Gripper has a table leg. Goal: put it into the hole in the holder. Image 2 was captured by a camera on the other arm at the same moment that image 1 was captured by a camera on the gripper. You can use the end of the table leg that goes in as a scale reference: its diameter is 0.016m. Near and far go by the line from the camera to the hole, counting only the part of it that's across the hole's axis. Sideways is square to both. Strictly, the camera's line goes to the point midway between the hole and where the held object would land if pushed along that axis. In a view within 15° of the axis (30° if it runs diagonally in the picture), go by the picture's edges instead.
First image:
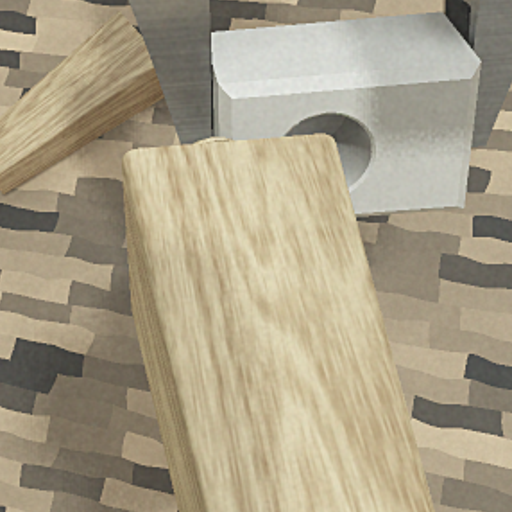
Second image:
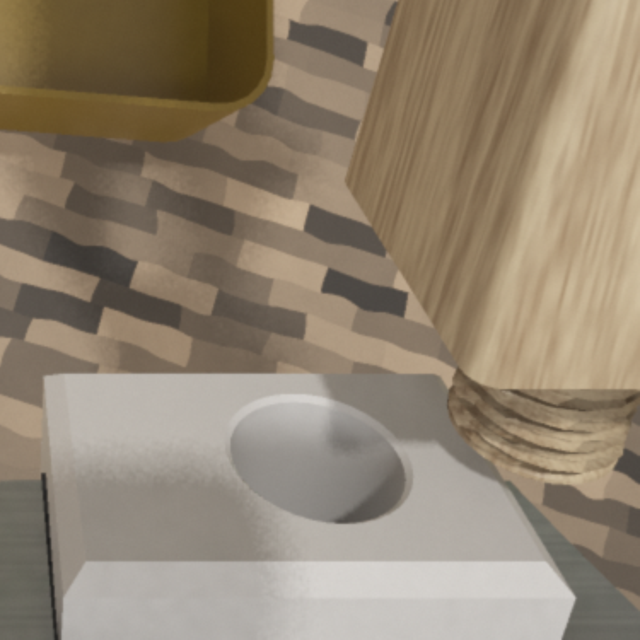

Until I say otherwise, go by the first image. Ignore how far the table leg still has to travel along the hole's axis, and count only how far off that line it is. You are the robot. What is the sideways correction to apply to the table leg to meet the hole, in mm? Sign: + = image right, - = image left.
+19.4 mm

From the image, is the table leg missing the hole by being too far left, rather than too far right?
Yes
